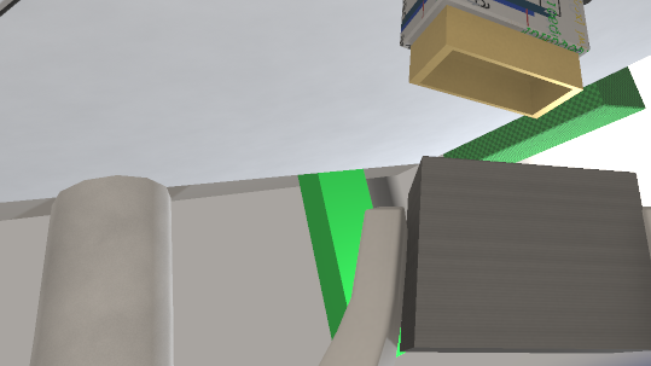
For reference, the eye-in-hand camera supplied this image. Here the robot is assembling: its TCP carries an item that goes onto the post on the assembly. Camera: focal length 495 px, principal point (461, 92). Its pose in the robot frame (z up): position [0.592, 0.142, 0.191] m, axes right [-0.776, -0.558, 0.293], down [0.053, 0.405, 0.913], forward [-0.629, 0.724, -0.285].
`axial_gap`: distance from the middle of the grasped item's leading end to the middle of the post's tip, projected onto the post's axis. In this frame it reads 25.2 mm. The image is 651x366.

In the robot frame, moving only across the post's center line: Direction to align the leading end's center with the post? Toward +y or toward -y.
+y
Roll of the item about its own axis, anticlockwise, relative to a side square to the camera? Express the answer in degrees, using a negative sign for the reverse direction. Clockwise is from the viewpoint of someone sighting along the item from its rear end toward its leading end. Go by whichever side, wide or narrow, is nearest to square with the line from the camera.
-18
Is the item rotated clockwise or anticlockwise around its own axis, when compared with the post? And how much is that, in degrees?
anticlockwise, 19°
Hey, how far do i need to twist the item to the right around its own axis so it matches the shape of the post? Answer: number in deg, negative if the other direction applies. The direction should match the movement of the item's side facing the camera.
19
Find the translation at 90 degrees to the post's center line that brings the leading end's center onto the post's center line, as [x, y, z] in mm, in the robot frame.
[0.1, 4.6, 0.0]
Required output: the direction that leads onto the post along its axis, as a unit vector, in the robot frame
[-0.35, 0.00, -0.94]
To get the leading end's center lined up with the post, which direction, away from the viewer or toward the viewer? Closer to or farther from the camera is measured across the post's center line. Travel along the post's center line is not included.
away
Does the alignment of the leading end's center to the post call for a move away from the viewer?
yes
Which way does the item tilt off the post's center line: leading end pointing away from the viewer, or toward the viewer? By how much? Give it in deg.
0°
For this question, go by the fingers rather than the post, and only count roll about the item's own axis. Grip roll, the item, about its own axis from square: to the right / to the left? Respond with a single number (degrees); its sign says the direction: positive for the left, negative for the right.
-12
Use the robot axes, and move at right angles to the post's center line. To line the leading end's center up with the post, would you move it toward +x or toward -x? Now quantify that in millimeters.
+x, 0.1 mm
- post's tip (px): (497, 86)
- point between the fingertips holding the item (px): (519, 220)
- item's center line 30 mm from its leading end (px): (524, 346)
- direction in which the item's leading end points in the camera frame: [0.00, -0.87, 0.49]
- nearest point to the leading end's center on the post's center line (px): (501, 188)
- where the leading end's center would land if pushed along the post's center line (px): (509, 78)
